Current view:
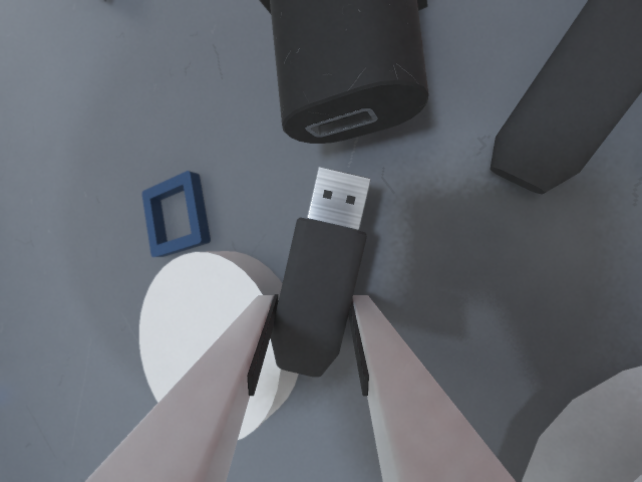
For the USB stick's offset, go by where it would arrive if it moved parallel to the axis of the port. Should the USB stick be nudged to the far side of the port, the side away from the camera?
No

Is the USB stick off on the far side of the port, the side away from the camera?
Yes

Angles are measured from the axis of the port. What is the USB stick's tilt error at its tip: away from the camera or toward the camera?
The tip is off by 3° toward the camera.

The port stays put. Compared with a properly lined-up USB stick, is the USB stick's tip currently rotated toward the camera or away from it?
The tip is rotated 3° toward the camera.

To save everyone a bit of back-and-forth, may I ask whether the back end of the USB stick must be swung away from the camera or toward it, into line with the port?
Toward

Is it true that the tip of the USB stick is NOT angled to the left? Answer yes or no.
yes
